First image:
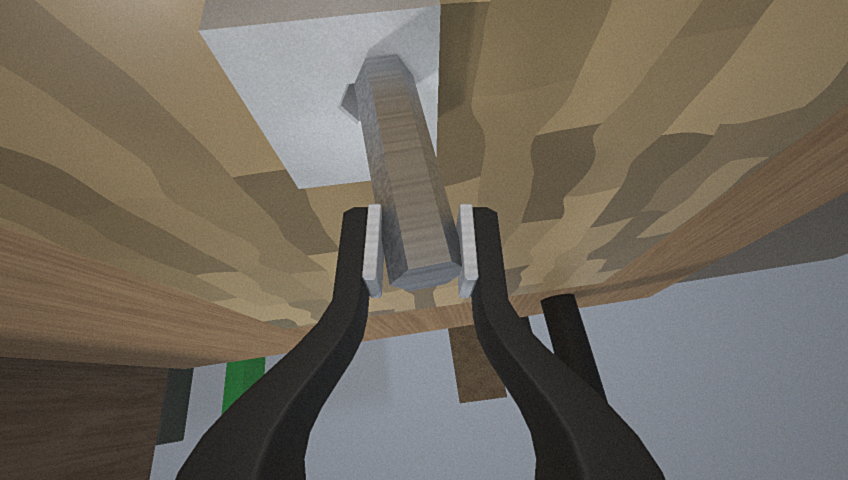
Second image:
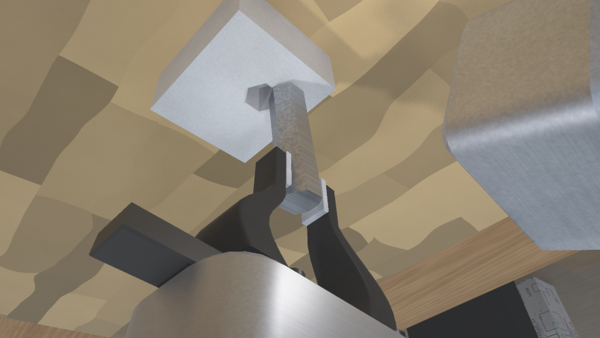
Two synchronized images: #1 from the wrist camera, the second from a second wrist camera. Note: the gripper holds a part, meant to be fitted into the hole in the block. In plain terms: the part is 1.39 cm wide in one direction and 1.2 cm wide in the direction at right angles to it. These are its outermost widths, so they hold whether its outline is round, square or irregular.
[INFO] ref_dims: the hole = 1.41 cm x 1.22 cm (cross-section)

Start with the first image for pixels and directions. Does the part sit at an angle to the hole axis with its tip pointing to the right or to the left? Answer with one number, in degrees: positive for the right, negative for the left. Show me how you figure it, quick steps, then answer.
Tip at [383, 79]
30 mm back along its center line: [408, 186]
If it were straight, that would be at [396, 188]
The difference has a component of 12.3 px to the right
At about 5.11 px/mm, that's 12.3 / 5.11 = 2.4 mm
Its rear end leans asin(2.4 / 30) = 5° that way, so its tip points to the left
Answer: -5
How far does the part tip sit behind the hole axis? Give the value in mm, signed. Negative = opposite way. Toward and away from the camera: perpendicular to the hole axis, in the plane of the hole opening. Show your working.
The first image: tip at [383, 79], hole at [368, 104]
The second image: tip at [285, 95], hole at [262, 99]
Let g be the gap along the axis, d the offset away from the first image's camera, and s the offset to the right in the first image
s ≈ 4.3 mm
In the first image it looks -5.2 mm out along the axis: 0.68 g + 0.73 d - 0.02 s = -5.2
In the second image it looks 9.0 mm across the axis (right is positive): -0.7 d + 0.71 s = 9.0
Solving: g = 1.6 mm, d = -8.5 mm
Answer: -8.5
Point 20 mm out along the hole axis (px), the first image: [373, 168]
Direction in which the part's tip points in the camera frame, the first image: [-0.20, -0.89, 0.41]
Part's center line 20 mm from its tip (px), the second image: [291, 134]
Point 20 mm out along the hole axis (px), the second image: [262, 134]
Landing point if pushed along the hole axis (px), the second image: [285, 93]
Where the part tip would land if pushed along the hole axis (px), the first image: [383, 75]
